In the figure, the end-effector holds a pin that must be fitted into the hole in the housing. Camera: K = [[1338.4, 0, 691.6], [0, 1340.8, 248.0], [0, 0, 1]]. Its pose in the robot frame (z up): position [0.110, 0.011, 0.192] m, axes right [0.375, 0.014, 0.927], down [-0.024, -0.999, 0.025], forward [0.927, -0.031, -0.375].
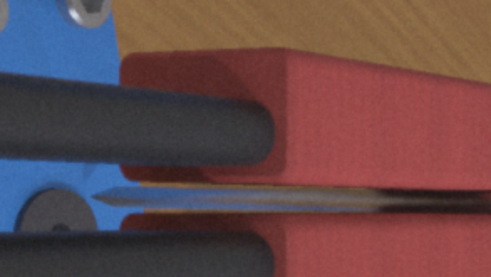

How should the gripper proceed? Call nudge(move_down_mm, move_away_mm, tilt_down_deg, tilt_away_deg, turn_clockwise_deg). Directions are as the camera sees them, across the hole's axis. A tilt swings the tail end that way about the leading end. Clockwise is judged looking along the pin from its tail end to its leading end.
nudge(4.5, -2.9, 0, 0, 0)

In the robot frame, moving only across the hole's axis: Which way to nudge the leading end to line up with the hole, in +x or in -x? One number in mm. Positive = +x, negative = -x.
-3.0

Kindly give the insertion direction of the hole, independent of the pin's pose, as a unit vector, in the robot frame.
[0.00, 0.00, -1.00]

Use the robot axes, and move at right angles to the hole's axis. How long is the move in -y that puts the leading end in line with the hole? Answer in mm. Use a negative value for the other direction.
4.4

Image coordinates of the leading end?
(92, 196)

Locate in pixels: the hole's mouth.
(60, 236)

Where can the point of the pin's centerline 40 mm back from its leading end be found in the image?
(395, 200)

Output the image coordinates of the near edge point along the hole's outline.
(49, 236)

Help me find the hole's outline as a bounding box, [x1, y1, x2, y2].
[49, 223, 71, 250]

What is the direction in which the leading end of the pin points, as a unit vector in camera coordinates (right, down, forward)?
[-0.93, -0.02, 0.37]

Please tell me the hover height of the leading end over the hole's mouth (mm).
1.4 mm

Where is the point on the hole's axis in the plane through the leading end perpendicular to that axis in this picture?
(70, 237)

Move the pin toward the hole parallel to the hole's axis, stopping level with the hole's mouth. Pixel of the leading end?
(82, 196)
